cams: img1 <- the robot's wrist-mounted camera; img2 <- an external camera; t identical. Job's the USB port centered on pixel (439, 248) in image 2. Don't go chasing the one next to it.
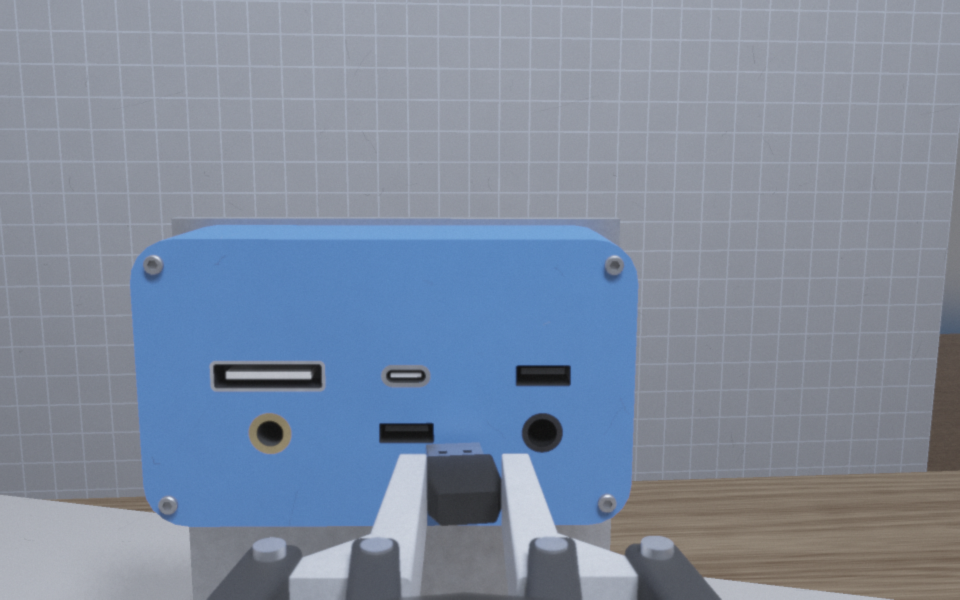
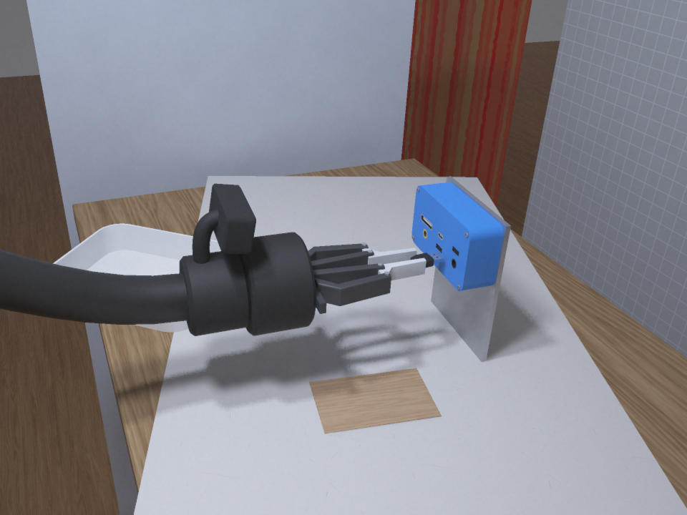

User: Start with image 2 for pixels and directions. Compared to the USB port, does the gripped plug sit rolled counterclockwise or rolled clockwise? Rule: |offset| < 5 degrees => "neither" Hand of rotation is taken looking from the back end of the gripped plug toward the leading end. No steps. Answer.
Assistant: neither

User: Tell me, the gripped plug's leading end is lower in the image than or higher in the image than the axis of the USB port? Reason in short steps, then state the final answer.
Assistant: Leading end at (440, 256), USB port at (439, 248)
Gap along the axis ≈ 3.1 mm
Pushed straight in, it lands at (443, 256)
Its miss has a component of 8.9 px down in the image
Scale that way ≈ 1.04 px/mm
Offset = 8.9 / 1.04 = 8.6 mm
Final answer: lower

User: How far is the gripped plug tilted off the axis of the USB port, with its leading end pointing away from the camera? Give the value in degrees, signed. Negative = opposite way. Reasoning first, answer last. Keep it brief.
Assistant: If it were straight, the gripped plug would be seen about 64° from end-on
It's seen about 59° from end-on
Its back end leans 64 - 59 = 5° closer to the camera, so its leading end points farther from the camera
Final answer: 5

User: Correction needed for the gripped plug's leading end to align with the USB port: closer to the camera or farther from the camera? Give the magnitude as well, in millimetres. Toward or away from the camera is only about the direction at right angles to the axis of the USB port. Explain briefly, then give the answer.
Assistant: Image 2: leading end at (440, 256), USB port at (439, 248)
Image 1: leading end at (452, 452), USB port at (406, 433)
Let g be the gap along the axis, d the offset away from image 2's camera, and s the offset downward in image 2
s ≈ 8.5 mm
In image 2 it looks -0.3 mm out along the axis: 0.9 g + 0.44 d = -0.3
In image 1 it looks 10.8 mm across the axis (right is positive): -0.72 d + 0.7 s = 10.8
Solving: g = 3.0 mm, d = -6.7 mm
Final answer: farther, 6.7 mm

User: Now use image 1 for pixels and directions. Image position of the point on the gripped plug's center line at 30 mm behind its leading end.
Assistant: (467, 507)

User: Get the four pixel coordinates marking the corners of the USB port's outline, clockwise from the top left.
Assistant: (378, 422), (434, 422), (434, 443), (379, 443)

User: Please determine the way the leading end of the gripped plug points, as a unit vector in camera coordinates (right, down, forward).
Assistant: [-0.12, -0.17, 0.98]

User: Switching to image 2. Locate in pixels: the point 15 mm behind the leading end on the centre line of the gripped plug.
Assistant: (427, 259)

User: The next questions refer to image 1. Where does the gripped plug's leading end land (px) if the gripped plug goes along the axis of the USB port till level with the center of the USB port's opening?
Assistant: (452, 448)

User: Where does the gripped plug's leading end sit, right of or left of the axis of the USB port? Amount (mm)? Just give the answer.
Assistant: right, 10.7 mm

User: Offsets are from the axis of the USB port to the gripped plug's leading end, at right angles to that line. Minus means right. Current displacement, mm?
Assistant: -10.7 mm
